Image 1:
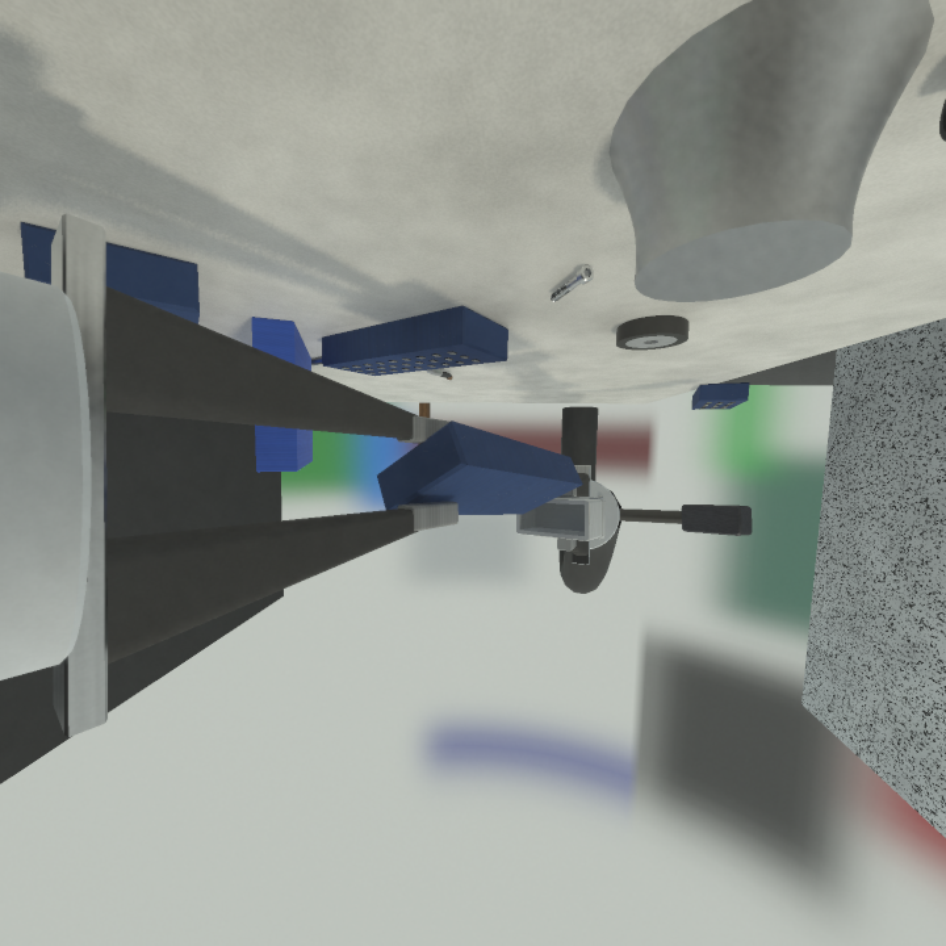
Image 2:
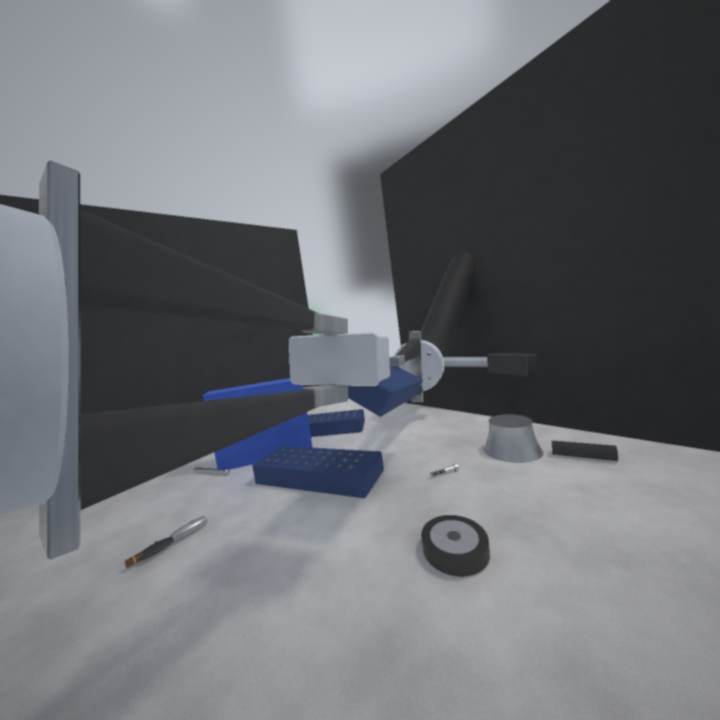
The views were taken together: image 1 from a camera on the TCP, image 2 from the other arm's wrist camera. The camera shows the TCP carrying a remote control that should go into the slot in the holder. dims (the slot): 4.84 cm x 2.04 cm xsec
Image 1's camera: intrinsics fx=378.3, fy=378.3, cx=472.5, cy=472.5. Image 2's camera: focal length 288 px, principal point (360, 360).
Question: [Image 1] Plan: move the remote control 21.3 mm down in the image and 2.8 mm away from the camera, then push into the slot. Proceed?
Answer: Not yet. Swing the remote control's tail end 3° down in the image, pivoting on its tip. Twist it 27° clockwise, as seen from its tail end. Then make that move, and guide it straight in.

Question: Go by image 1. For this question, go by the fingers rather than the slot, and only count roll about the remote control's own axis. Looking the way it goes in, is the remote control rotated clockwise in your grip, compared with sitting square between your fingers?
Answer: No

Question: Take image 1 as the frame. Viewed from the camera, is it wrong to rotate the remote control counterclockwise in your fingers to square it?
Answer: Yes
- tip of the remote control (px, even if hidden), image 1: (546, 486)
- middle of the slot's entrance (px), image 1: (550, 518)
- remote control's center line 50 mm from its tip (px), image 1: (508, 482)
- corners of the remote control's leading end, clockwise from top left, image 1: (515, 489), (570, 460), (581, 483), (524, 511)
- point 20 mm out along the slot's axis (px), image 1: (537, 520)
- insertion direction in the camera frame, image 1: [0.60, 0.03, 0.80]
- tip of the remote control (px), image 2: (356, 388)
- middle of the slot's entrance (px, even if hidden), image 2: (350, 357)
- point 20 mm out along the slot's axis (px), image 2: (360, 356)
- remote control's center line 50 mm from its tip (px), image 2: (378, 382)
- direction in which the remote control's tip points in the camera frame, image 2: [-0.38, 0.00, -0.93]
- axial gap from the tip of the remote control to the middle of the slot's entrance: 7.6 mm
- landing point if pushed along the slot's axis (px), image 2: (351, 389)
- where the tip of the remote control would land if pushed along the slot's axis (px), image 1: (551, 487)
